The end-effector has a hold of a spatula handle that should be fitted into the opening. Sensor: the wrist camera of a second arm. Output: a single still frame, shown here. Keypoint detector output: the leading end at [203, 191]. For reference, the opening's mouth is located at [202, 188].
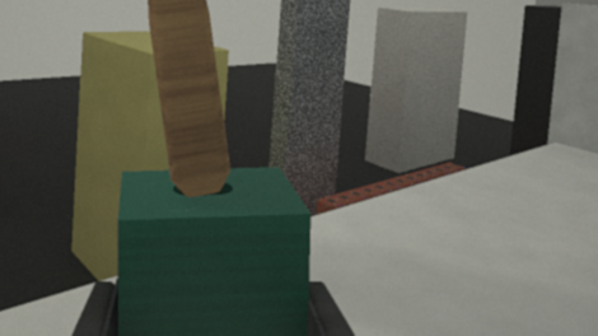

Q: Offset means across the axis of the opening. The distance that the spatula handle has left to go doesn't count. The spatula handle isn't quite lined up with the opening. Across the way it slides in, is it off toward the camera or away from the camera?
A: toward
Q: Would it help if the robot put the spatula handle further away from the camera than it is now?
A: Yes
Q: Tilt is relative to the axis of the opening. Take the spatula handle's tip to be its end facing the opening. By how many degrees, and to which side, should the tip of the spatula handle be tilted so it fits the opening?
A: 8° to the left
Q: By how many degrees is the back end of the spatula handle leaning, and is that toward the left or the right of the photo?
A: 8°, toward the left.
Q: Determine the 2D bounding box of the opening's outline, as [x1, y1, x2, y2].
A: [172, 181, 232, 195]
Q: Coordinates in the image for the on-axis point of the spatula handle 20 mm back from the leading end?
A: [191, 104]
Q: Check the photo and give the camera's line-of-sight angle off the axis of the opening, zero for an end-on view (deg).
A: 67 deg
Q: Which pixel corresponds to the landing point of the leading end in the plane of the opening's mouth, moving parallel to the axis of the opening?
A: [202, 234]
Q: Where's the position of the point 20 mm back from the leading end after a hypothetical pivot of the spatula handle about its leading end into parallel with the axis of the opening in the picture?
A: [203, 103]
